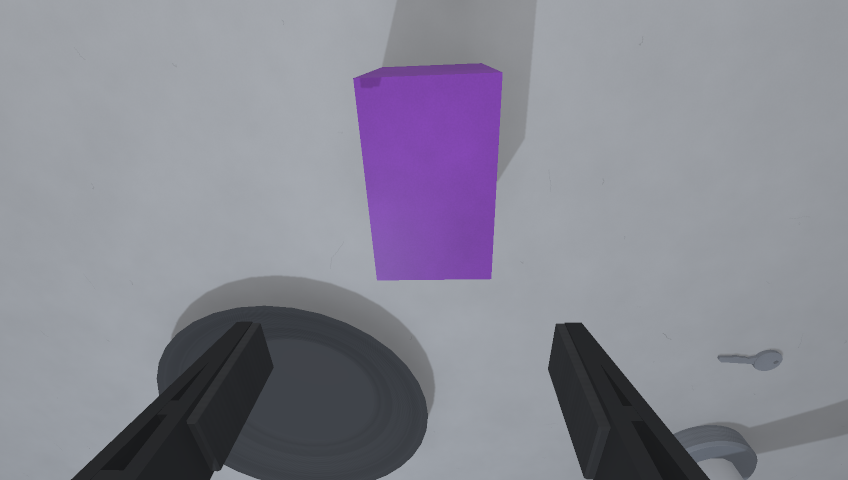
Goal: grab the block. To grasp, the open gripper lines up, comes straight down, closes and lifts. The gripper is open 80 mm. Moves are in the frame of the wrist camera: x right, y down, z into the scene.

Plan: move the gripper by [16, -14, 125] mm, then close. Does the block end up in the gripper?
No

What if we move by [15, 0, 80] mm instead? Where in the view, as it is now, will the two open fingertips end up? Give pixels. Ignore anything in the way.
[364, 299] and [524, 299]

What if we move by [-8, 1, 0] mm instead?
[239, 348] and [521, 349]

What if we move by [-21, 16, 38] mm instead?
[256, 357] and [461, 358]

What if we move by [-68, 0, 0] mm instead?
[31, 345] and [306, 346]

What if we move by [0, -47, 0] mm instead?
[268, 182] and [551, 178]

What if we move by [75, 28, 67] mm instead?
[488, 363] and [664, 365]

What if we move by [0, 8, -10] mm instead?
[252, 386] and [564, 390]

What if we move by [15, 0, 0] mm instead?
[319, 345] and [604, 346]
